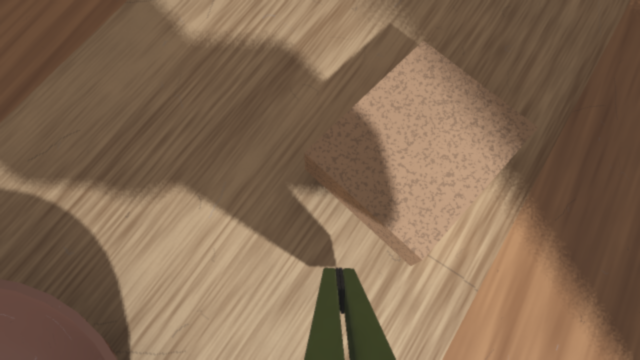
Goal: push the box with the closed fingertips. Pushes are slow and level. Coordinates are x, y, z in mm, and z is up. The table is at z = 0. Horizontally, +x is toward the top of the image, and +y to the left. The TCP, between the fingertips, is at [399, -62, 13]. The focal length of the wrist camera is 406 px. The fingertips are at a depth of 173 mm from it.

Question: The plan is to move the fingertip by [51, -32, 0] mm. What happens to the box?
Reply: It slides along with almost no turn.
